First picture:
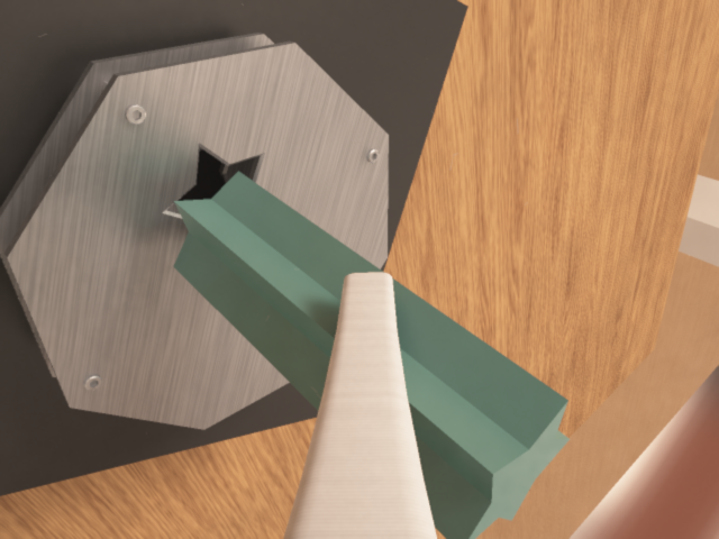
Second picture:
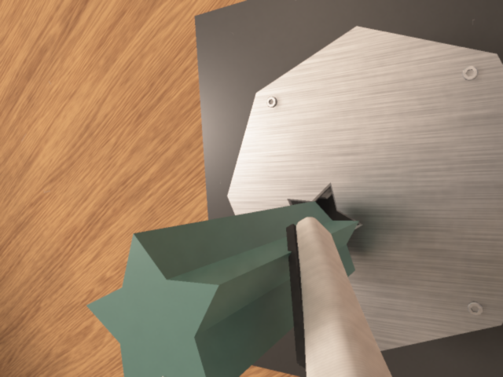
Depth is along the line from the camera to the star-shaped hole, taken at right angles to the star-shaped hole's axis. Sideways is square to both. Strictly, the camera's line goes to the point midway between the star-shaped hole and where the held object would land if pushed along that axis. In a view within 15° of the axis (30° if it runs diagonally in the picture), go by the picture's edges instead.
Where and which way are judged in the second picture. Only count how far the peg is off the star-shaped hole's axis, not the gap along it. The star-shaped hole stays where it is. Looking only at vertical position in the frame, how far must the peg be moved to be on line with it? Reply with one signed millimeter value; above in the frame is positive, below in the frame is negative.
+6 mm
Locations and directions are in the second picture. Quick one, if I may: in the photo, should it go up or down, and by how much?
Up, 6 mm
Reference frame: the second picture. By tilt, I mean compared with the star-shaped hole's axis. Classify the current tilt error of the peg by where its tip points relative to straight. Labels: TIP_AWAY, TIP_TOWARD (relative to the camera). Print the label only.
TIP_AWAY
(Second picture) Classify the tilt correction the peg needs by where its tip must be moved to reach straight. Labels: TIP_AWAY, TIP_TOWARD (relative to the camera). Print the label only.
TIP_TOWARD
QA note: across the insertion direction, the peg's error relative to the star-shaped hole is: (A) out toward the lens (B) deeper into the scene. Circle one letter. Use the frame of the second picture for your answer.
A
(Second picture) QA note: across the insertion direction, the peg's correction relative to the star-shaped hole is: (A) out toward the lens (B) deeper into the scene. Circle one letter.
B
